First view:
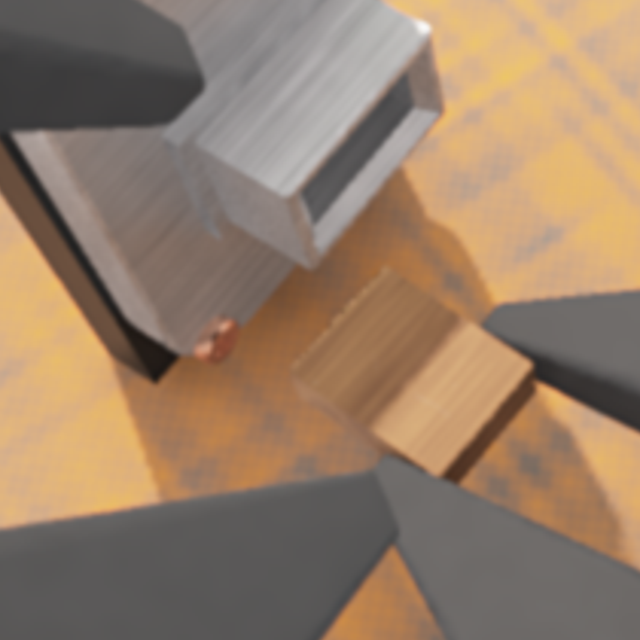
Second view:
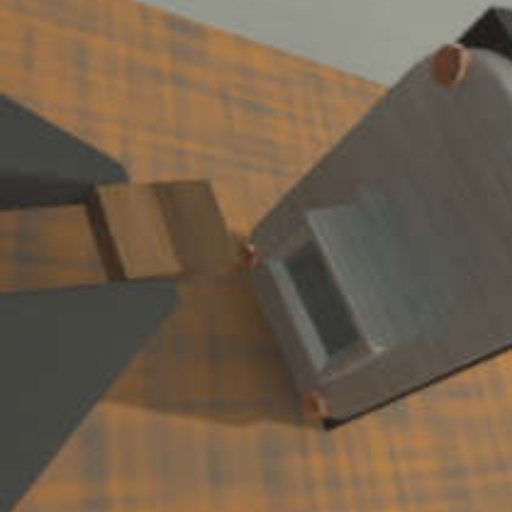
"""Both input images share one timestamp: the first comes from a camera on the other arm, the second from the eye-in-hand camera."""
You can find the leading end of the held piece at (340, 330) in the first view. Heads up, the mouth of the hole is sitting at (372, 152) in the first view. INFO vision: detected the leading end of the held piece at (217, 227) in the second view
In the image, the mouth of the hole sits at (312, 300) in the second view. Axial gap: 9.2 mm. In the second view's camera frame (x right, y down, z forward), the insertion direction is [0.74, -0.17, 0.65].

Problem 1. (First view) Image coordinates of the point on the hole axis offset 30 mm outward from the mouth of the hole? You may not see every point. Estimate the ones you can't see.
(584, 275)
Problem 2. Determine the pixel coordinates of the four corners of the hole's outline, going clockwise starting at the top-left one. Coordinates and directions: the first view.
(418, 68), (428, 115), (327, 235), (311, 191)
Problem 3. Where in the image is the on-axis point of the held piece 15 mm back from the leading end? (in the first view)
(443, 400)
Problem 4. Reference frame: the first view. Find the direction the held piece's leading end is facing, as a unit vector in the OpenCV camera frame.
[-0.81, -0.53, 0.26]
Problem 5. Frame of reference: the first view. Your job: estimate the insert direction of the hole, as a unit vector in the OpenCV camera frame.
[-0.84, -0.49, 0.24]
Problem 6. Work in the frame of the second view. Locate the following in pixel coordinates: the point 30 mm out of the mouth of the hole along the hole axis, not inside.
(165, 344)
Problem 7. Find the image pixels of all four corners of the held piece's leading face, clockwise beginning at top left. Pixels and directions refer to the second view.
(209, 178), (241, 260), (224, 276), (194, 197)
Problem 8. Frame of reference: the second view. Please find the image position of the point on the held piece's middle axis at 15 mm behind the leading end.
(141, 236)
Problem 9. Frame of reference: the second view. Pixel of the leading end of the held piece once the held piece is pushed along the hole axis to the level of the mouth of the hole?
(256, 220)
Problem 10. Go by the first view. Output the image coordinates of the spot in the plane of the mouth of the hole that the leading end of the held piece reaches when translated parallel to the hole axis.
(277, 291)
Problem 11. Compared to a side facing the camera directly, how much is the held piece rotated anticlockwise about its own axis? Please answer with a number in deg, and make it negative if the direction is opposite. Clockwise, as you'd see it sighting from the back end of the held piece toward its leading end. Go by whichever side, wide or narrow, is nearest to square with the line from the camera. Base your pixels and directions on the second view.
24.3
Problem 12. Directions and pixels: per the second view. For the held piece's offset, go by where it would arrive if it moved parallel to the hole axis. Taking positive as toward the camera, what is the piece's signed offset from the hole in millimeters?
-10 mm
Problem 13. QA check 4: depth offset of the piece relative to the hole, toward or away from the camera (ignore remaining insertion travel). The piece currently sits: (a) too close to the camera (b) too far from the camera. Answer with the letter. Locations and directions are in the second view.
b
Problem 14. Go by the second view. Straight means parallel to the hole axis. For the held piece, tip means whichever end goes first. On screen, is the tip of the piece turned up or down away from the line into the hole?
down
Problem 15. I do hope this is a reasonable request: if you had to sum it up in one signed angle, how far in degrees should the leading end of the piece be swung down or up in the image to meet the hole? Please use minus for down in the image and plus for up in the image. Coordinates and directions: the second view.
+2.8°
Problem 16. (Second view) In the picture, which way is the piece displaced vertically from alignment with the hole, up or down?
Up
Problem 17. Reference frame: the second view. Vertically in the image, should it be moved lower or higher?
Lower
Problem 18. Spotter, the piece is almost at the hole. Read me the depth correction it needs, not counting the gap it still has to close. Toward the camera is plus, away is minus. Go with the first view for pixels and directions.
-2 mm
